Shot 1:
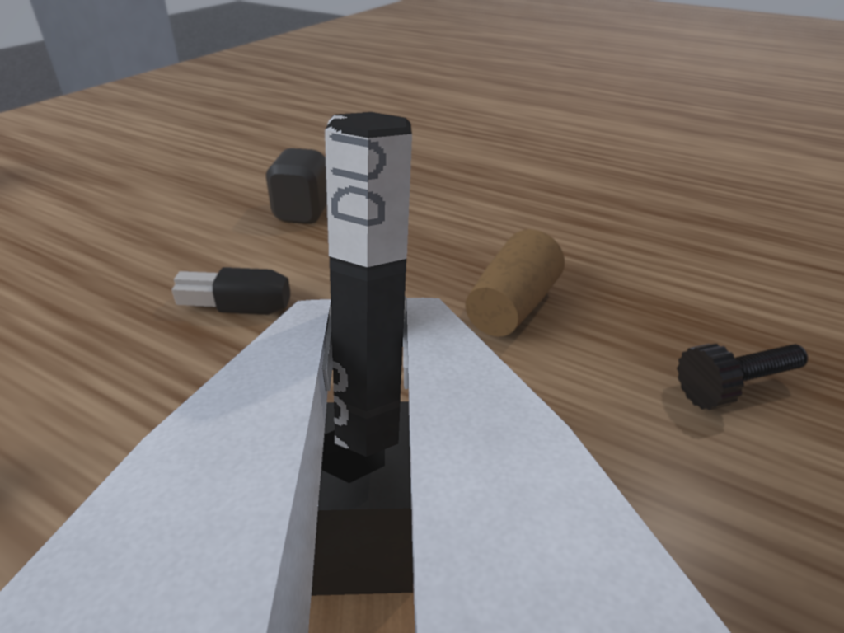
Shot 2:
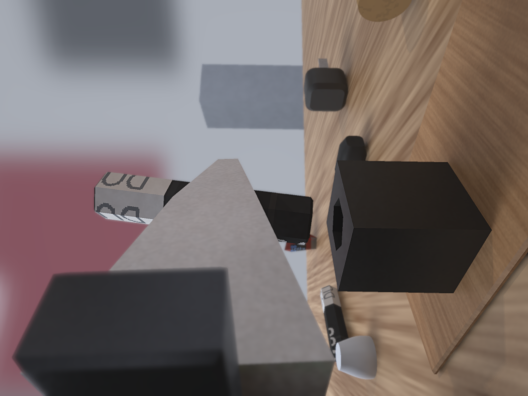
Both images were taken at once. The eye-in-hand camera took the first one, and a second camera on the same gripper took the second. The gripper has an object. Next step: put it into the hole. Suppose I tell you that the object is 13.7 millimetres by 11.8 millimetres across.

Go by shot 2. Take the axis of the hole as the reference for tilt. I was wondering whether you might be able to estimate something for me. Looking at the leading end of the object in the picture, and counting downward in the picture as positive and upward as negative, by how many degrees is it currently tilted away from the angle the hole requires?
+6°
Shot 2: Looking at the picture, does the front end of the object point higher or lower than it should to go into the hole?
lower
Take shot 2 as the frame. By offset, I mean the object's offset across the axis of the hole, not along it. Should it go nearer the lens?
No
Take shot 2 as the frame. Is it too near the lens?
Yes
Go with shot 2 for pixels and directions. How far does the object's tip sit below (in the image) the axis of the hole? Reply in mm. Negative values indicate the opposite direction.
-1
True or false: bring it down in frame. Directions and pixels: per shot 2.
True
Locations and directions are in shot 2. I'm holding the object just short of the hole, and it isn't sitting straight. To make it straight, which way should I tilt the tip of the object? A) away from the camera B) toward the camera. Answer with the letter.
A
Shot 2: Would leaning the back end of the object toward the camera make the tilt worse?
No
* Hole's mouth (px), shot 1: (351, 450)
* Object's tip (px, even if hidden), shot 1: (367, 434)
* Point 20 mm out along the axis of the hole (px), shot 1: (345, 380)
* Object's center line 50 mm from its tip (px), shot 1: (369, 180)
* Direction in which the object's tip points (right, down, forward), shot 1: [-0.05, 0.86, 0.51]
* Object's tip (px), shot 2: (310, 221)
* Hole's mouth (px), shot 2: (337, 224)
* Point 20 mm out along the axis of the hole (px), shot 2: (267, 223)
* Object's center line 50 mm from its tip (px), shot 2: (133, 198)
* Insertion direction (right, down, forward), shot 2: [1.00, 0.02, 0.00]
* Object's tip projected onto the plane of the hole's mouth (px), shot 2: (340, 222)
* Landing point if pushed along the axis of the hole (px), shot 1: (369, 461)
